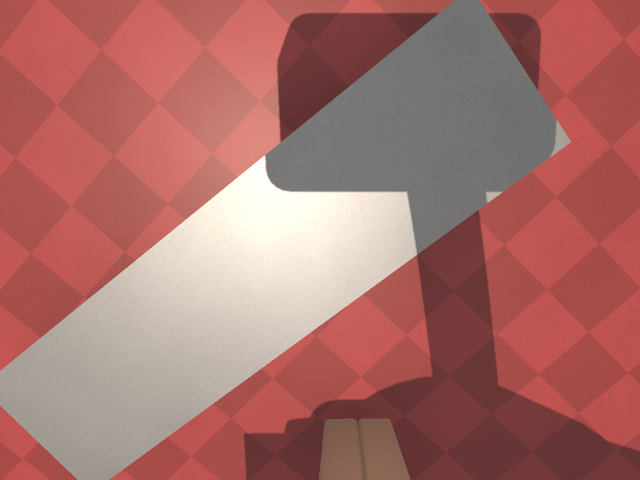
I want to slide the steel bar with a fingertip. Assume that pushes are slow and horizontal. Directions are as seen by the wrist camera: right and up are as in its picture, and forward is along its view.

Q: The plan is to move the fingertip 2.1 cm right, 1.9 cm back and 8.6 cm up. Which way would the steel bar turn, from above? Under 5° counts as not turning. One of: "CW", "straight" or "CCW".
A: CCW
